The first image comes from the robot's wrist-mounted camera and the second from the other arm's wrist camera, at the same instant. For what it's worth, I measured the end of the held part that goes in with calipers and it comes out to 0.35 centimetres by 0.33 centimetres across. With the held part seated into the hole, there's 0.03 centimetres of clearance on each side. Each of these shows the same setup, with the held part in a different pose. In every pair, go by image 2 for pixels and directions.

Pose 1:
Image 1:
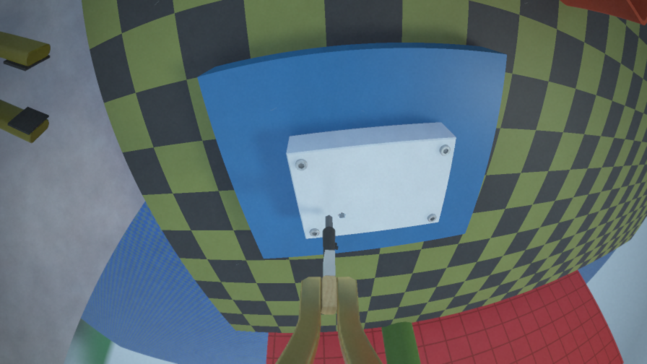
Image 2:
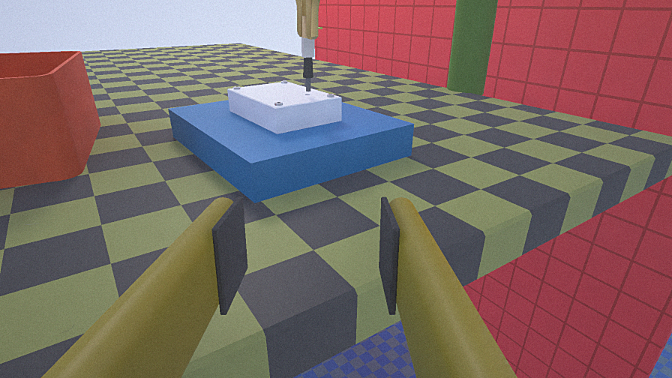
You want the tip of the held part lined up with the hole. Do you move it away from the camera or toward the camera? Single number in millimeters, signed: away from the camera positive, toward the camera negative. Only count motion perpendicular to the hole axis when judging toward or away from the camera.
7.2
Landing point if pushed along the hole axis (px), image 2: (308, 96)

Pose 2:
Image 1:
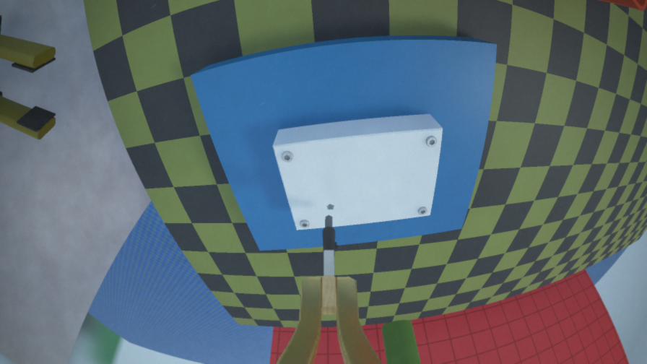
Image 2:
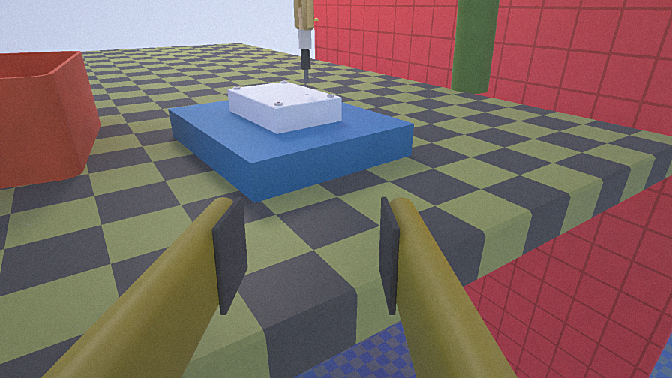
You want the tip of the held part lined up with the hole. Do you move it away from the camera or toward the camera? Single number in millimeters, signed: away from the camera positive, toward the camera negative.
1.3
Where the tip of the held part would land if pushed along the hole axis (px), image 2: (306, 95)

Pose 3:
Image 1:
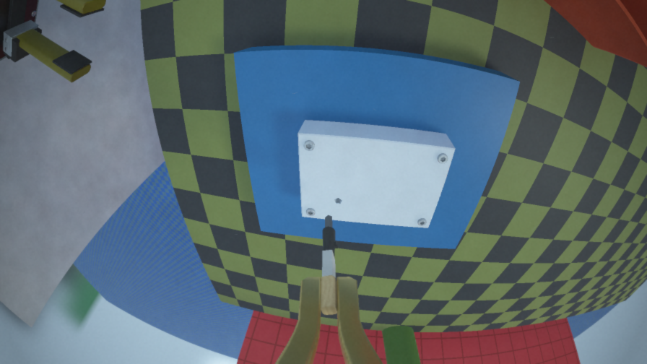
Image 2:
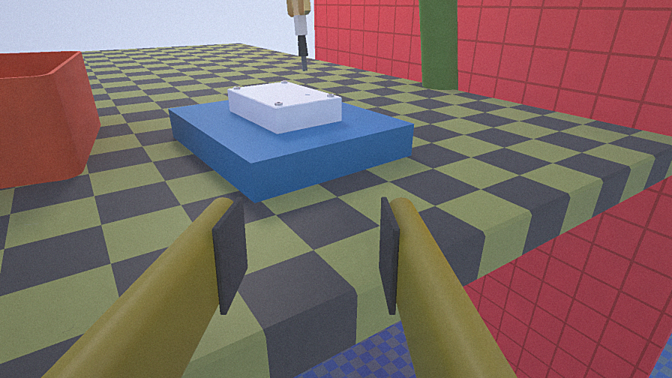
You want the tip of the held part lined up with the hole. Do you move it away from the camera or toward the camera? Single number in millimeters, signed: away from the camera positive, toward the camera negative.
4.5
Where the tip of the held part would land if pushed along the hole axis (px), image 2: (305, 96)

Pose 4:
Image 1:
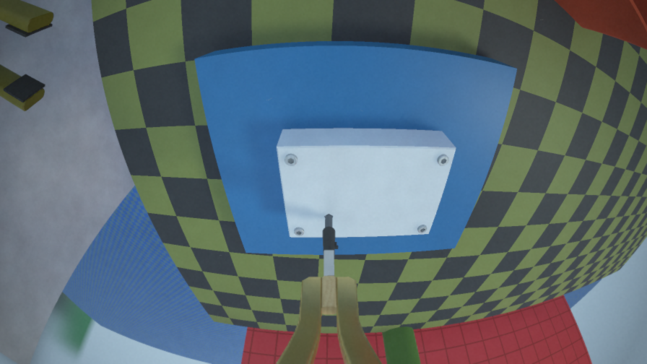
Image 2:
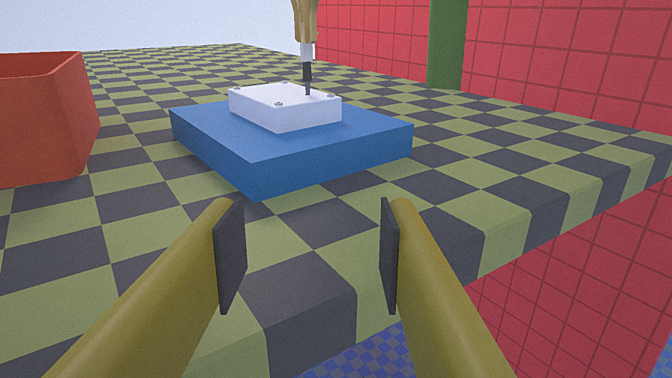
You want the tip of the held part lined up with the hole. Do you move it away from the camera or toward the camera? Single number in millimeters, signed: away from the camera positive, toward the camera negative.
0.0
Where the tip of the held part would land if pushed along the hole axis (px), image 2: (307, 94)

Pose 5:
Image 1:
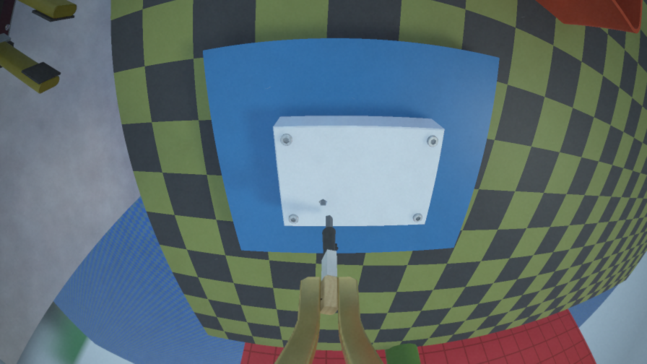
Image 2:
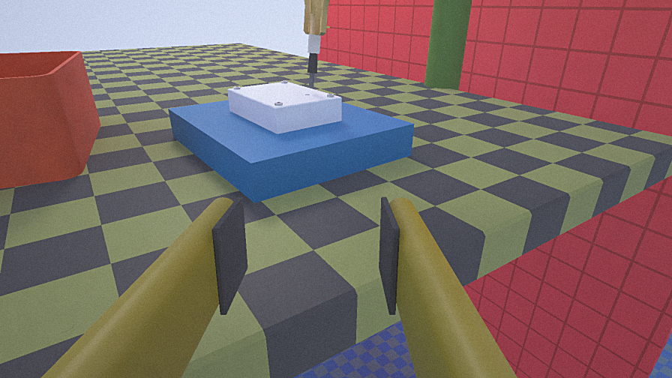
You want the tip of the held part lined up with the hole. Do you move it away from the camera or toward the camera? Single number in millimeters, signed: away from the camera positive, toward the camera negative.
-5.2
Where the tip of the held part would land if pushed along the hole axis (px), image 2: (311, 93)

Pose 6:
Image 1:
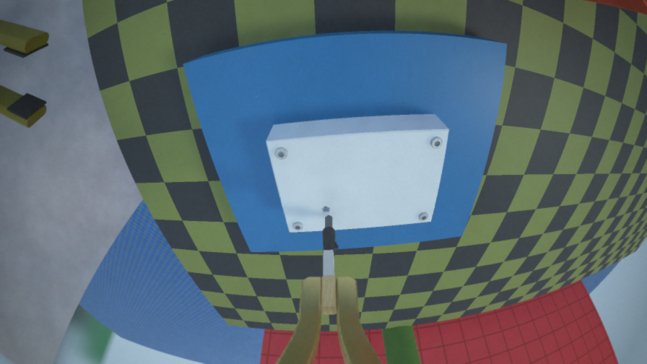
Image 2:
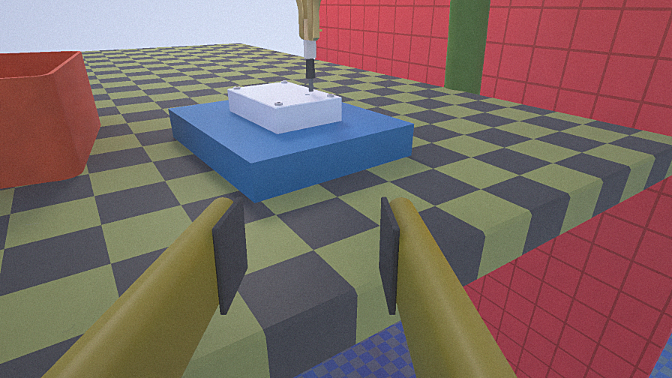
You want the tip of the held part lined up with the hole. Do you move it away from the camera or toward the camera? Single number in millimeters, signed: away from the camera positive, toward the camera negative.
-2.9
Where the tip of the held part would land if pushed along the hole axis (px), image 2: (311, 93)
